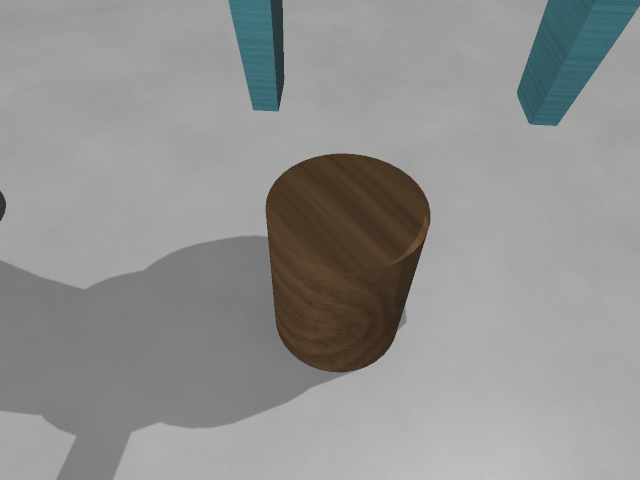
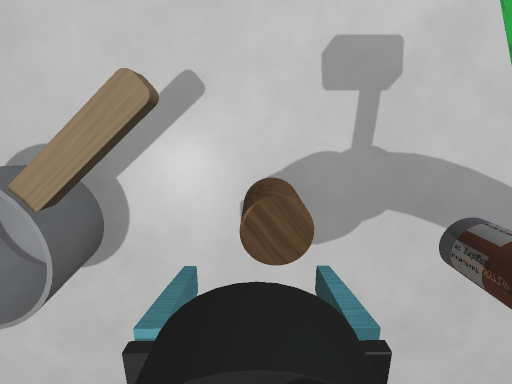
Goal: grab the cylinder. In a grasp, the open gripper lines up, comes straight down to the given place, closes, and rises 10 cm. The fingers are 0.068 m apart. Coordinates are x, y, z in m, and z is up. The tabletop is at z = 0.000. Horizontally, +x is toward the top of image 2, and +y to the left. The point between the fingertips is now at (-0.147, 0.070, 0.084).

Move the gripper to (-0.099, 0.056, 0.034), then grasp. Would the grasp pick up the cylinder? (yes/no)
no

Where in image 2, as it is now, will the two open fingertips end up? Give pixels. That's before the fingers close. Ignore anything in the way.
(228, 179) and (323, 179)

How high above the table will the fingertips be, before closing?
0.034 m

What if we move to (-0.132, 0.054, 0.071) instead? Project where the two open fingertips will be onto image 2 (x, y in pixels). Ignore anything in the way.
(227, 243) and (338, 242)

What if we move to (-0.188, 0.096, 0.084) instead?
(160, 337) and (271, 337)

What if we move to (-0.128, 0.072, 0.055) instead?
(203, 228) and (304, 227)

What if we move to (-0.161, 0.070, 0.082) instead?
(199, 296) and (313, 295)

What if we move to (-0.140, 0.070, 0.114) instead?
(181, 303) and (332, 302)

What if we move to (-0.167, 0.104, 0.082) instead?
(144, 305) and (257, 304)

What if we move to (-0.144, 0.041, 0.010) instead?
(251, 225) and (330, 224)
